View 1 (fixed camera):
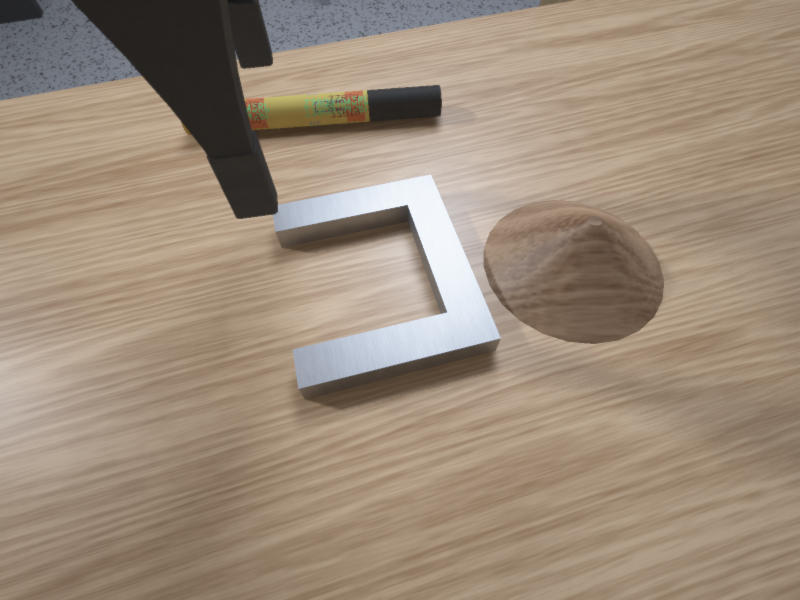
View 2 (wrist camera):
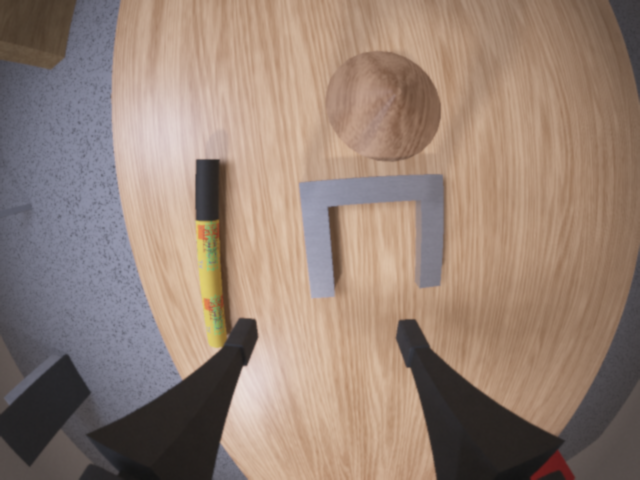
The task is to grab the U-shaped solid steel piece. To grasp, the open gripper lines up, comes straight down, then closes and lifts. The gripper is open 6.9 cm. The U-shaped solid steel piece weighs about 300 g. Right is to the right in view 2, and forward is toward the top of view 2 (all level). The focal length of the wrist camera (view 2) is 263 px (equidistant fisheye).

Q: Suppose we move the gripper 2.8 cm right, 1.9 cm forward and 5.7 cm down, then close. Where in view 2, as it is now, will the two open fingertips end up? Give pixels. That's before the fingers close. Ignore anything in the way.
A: [318, 258] and [419, 257]

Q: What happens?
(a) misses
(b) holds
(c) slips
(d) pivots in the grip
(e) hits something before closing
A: e

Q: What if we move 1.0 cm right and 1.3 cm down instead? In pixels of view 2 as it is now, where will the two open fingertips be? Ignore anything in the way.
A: [281, 316] and [408, 315]
